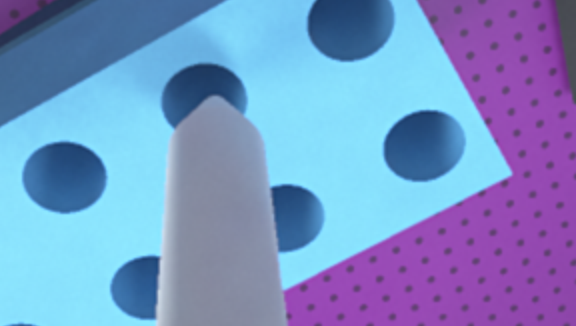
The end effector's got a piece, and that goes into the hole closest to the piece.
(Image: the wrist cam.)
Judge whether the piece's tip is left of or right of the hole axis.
Right

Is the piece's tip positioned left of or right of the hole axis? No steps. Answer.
Right

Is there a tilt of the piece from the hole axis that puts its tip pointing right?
Yes

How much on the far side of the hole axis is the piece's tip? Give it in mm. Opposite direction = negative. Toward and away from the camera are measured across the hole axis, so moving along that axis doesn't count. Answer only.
-3.7

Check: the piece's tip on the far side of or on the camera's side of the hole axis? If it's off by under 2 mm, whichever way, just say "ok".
Camera's side
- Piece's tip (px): x=215, y=105
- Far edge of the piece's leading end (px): x=216, y=115
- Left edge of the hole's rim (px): x=161, y=106
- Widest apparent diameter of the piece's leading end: 22 px
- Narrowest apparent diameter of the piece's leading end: 19 px
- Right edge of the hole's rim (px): x=247, y=97
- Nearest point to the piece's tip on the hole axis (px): x=206, y=119
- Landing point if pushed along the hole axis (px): x=213, y=88
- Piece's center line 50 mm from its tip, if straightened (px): x=230, y=246
